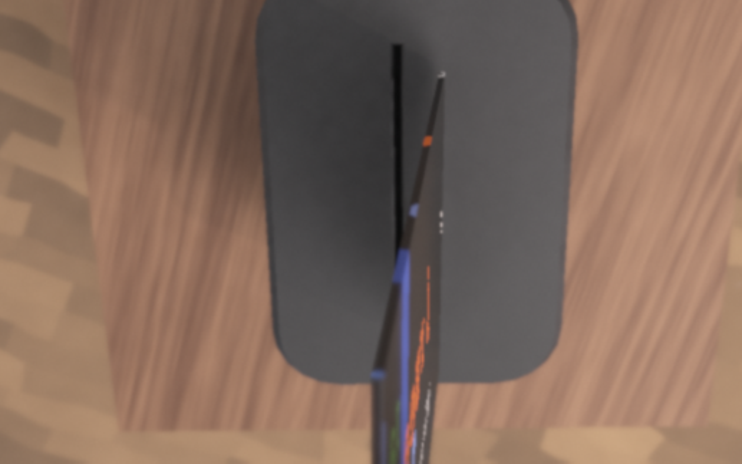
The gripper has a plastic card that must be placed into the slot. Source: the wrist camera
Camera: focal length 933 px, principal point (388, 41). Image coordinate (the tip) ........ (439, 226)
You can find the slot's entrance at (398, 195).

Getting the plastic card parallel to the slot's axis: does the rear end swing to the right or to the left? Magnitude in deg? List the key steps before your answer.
Tip at (439, 226)
50 mm back along its center line: (414, 406)
If it were straight, that would be at (461, 442)
The difference has a component of 44.6 px to the left
At about 8.5 px/mm, that's 44.6 / 8.5 = 5.2 mm
Its rear end leans asin(5.2 / 50) = 6° that way, so its tip points to the right
Answer: Right, 6 degrees
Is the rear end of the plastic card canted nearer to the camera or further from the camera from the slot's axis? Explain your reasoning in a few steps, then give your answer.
Tip at (439, 226)
50 mm back along its center line: (414, 406)
If it were straight, that would be at (461, 442)
The difference has a component of 35.2 px nearer to the camera
At about 6.93 px/mm, that's 35.2 / 6.93 = 5.1 mm
Its rear end leans asin(5.1 / 50) = 6° that way, so its tip points further from the camera
Answer: Nearer
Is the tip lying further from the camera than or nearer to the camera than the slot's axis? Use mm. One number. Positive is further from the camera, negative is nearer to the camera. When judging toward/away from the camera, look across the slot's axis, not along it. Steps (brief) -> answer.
Tip at (439, 226), slot at (398, 195)
Gap along the axis ≈ 4.6 mm
Pushed straight in, it lands at (438, 213)
Its miss has a component of 19.9 px further from the camera
Scale that way ≈ 5.15 px/mm
Offset = 19.9 / 5.15 = 3.9 mm
Answer: +3.9
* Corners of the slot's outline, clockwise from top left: (392, 50), (401, 50), (403, 325), (395, 325)
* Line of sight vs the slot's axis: 28 degrees
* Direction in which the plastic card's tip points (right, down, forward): [0.11, -0.23, 0.97]
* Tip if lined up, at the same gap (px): (398, 208)
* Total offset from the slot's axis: 7.7 mm
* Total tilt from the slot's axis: 8 degrees
